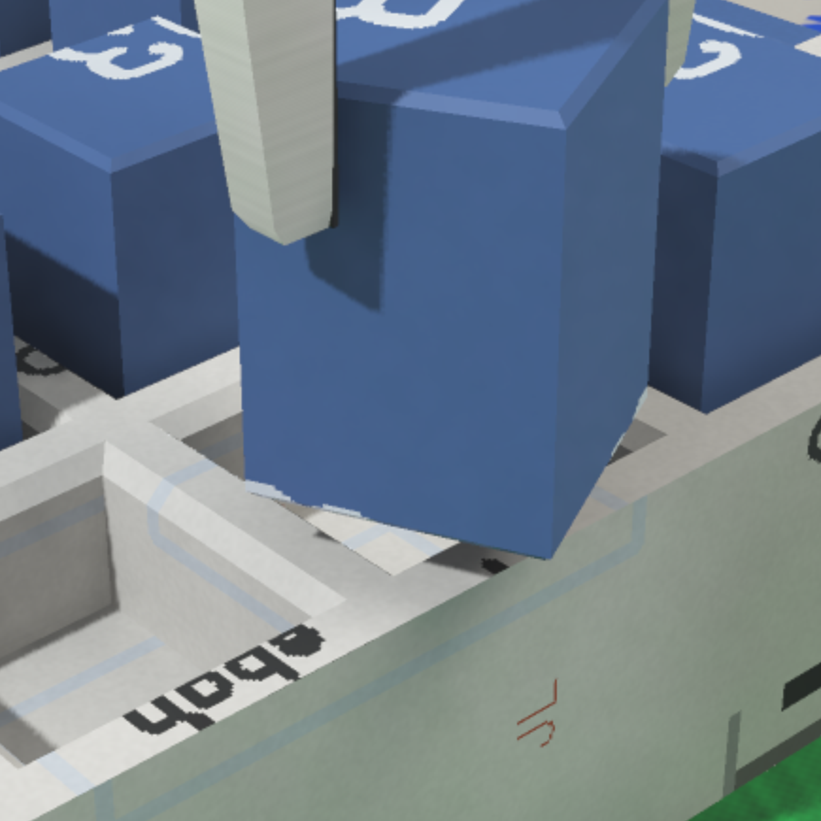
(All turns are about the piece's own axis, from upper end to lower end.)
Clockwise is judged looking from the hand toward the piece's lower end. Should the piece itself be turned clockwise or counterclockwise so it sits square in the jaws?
Clockwise

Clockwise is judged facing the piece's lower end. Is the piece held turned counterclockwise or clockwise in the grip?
Clockwise

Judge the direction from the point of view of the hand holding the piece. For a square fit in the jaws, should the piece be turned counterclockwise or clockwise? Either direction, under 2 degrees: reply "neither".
Clockwise

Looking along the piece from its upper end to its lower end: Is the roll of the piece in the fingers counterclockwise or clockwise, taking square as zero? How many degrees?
26 degrees counterclockwise
